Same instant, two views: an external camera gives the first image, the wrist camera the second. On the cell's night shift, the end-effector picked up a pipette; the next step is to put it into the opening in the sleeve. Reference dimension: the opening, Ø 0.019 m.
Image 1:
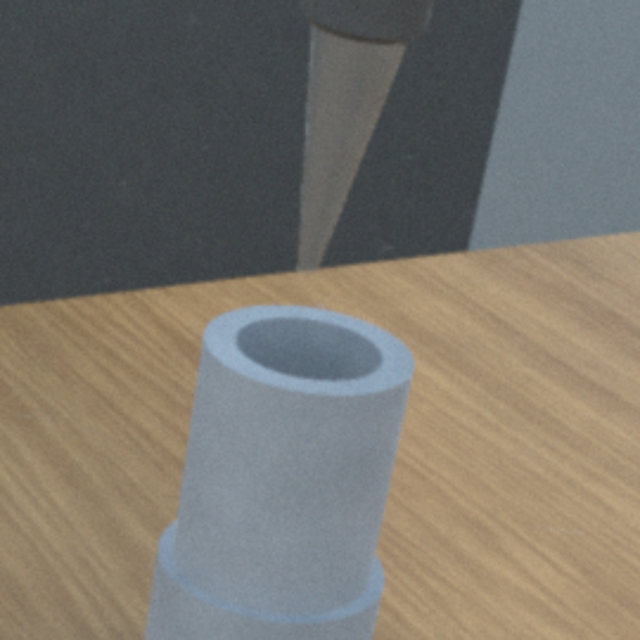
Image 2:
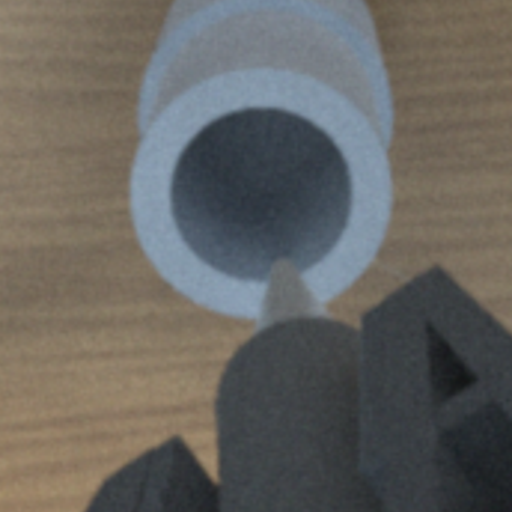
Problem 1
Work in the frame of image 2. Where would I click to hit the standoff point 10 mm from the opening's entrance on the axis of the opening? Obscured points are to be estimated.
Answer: x=259, y=225
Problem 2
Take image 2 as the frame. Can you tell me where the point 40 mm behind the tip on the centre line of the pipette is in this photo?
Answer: x=315, y=448
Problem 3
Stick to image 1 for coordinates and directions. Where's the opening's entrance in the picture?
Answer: x=309, y=348
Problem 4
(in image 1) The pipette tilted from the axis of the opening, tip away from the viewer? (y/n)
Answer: yes
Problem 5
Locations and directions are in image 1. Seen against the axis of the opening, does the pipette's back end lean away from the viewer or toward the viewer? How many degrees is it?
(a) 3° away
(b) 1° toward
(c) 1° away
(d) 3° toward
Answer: d
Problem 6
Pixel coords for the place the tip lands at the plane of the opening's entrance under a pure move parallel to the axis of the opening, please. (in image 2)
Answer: x=283, y=231
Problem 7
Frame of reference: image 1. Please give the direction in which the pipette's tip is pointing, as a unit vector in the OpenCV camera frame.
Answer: [-0.12, 0.82, 0.56]
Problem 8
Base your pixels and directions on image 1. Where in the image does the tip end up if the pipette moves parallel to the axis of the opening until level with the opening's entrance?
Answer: x=291, y=358
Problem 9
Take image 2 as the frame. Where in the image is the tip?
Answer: x=282, y=270
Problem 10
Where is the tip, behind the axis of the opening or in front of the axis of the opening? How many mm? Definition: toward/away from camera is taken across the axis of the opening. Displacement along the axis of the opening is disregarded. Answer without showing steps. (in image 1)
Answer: in front, 4 mm
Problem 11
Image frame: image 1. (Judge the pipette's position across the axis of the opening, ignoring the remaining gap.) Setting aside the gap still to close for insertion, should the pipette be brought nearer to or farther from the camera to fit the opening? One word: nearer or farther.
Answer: farther
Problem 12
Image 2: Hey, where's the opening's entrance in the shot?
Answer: x=261, y=195
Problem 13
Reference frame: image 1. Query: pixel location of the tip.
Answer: x=306, y=270
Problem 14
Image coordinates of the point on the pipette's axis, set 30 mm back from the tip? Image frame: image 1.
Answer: x=359, y=32
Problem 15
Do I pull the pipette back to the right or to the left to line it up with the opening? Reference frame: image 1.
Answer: right
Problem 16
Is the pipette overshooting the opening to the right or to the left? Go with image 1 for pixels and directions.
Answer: left
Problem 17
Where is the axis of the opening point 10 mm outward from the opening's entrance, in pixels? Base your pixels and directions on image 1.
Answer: x=322, y=275
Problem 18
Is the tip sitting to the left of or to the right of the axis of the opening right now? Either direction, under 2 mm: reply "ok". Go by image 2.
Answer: right
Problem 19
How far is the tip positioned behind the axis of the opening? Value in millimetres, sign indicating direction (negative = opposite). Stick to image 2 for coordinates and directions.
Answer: +4
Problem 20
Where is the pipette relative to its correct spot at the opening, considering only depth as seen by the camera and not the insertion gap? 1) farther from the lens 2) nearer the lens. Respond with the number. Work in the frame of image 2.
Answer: 1
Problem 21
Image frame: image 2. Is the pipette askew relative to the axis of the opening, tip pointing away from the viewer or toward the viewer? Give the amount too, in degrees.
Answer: away, 1°
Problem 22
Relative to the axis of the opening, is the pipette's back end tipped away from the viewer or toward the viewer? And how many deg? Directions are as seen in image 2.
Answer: toward, 1°
